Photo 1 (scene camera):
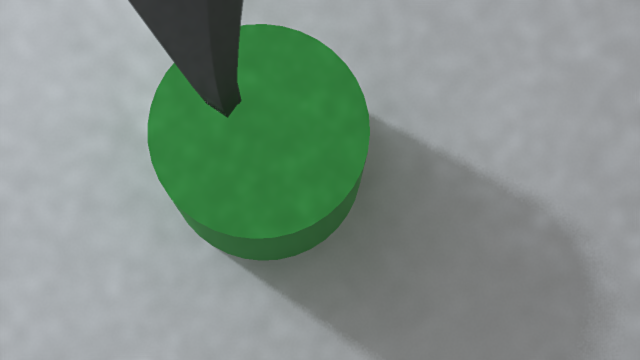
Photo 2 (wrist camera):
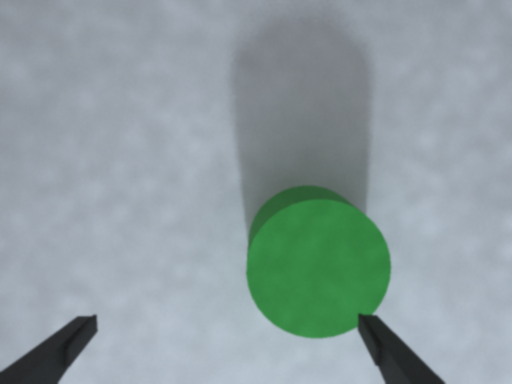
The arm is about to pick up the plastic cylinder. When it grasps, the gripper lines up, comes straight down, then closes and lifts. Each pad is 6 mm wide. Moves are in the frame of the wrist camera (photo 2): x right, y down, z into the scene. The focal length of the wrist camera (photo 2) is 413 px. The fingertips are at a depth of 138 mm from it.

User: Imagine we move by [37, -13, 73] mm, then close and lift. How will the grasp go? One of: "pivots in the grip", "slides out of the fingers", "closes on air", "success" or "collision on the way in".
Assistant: success
